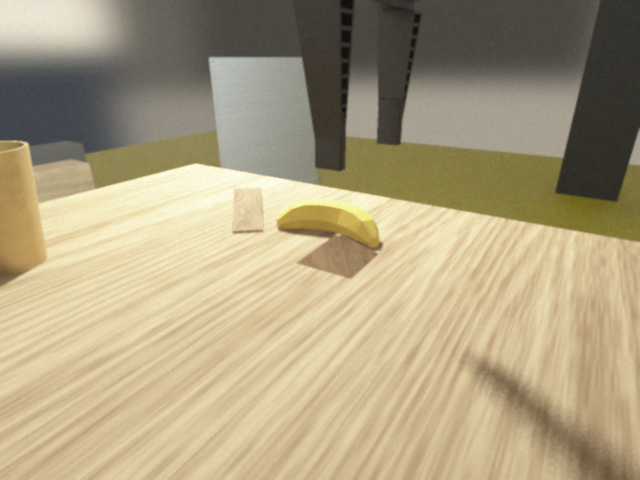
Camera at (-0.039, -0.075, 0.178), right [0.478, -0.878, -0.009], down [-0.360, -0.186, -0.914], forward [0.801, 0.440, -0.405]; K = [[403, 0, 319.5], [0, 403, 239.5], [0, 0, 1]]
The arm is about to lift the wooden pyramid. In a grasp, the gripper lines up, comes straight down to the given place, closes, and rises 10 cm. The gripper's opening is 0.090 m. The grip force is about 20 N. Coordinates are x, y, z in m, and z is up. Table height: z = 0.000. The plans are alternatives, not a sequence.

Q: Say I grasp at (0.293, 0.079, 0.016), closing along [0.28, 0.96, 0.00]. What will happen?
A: It slips out of the fingers as they lift.

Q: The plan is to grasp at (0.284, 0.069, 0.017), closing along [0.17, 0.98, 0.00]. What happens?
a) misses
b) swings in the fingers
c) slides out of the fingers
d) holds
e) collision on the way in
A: c

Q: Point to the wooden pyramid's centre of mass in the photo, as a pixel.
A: (338, 252)
